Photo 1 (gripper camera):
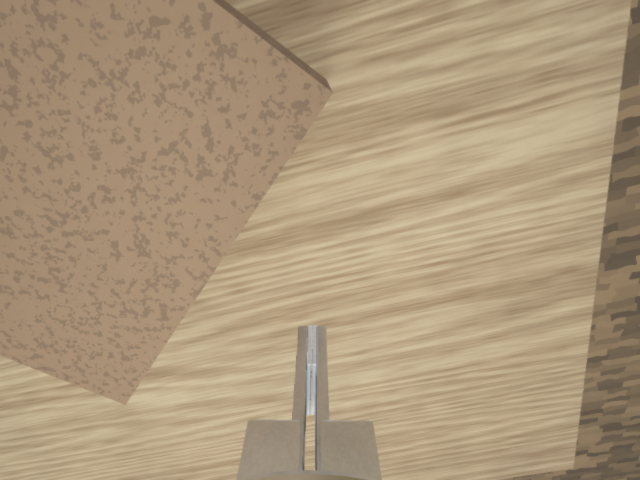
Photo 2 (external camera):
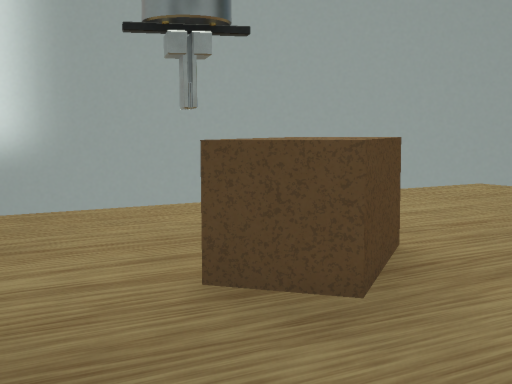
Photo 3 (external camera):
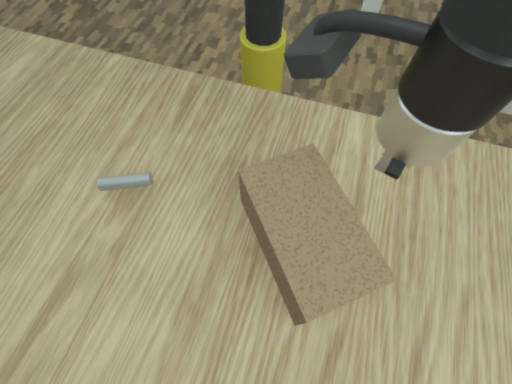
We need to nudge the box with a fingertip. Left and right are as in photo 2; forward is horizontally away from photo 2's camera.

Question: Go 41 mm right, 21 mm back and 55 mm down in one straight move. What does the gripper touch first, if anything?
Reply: The box
